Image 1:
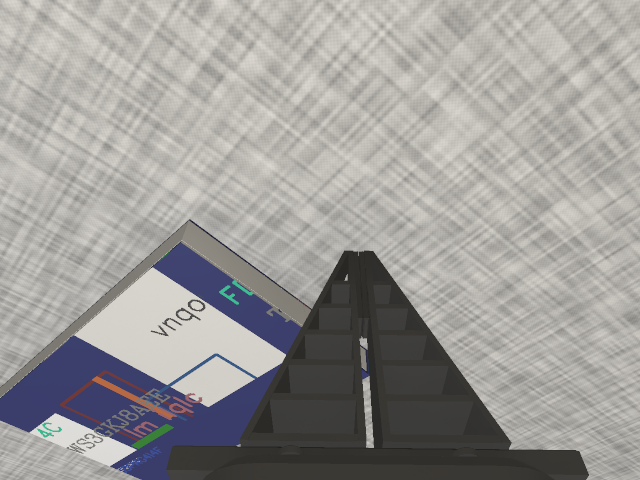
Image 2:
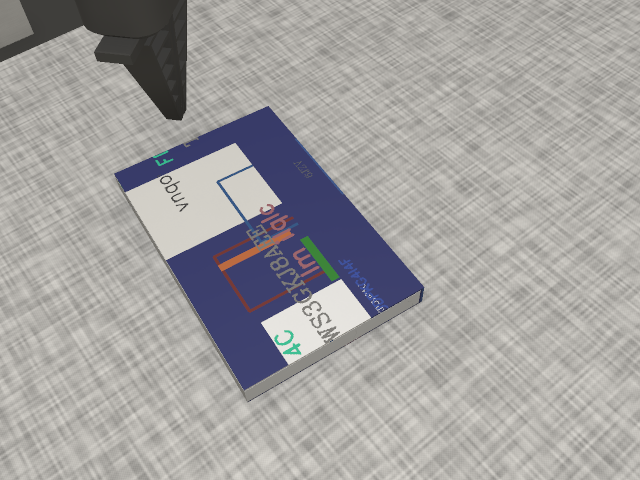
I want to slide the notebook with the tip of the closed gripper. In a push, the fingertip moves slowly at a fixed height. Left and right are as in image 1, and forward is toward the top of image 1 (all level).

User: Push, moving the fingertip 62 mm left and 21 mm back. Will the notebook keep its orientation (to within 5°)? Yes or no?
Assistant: No
